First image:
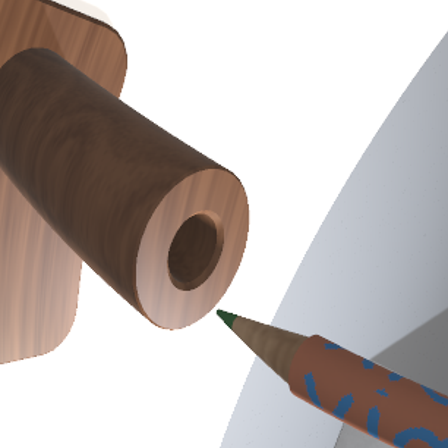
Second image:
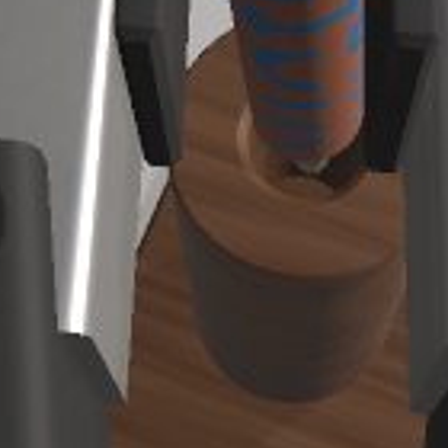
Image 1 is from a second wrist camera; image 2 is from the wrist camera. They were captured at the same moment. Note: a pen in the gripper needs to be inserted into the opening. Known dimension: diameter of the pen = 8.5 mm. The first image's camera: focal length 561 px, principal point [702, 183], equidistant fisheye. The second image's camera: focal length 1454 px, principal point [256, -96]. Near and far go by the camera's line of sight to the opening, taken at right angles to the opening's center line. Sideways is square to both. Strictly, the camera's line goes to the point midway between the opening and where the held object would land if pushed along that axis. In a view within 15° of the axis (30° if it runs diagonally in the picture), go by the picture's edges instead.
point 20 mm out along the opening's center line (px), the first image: [287, 310]
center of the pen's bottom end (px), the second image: [312, 172]
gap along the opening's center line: 13 mm
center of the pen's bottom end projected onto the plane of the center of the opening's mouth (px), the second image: [308, 214]
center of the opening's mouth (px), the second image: [306, 137]
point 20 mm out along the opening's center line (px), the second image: [312, 59]
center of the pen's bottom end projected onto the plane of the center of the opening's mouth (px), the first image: [163, 271]

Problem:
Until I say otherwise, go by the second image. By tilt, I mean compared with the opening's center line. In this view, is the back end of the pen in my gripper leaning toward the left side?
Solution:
Yes
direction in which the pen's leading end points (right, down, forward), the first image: [-0.95, -0.32, -0.06]
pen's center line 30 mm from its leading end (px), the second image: [301, 42]
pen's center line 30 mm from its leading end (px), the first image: [395, 410]
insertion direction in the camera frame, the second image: [0.00, 0.47, 0.88]
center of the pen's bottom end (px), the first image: [217, 311]
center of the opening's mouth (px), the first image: [196, 251]

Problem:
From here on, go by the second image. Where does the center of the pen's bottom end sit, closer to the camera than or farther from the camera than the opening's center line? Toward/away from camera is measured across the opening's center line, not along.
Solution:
closer

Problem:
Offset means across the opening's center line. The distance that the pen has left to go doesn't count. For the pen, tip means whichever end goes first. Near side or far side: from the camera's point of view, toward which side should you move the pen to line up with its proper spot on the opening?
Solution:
Far side
